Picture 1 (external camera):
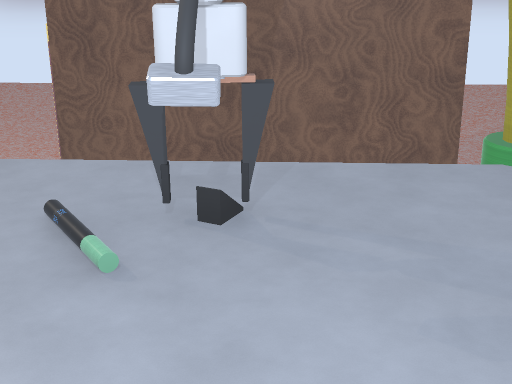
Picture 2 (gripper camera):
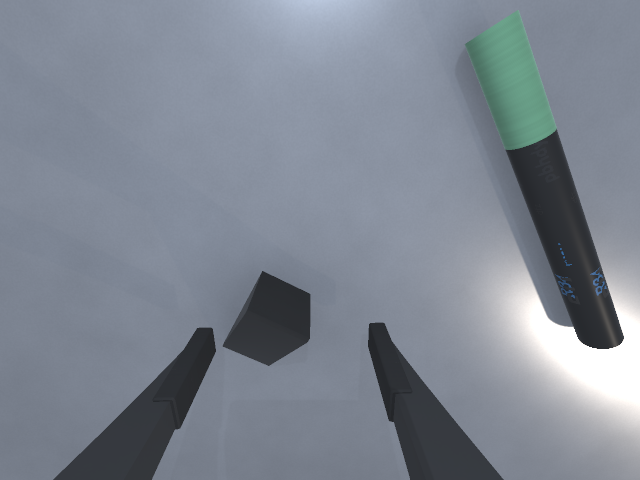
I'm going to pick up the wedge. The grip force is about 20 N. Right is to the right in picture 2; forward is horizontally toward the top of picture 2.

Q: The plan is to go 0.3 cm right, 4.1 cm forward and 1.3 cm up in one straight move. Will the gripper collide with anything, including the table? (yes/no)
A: no
